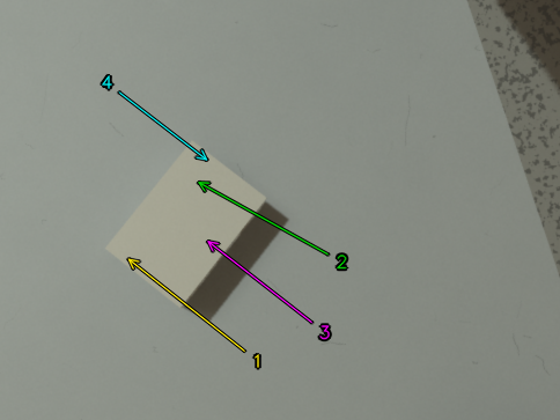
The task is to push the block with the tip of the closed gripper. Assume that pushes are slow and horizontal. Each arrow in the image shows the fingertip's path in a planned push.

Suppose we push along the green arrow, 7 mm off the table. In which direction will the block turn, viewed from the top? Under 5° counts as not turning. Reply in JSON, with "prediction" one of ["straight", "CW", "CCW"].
{"prediction": "CCW"}
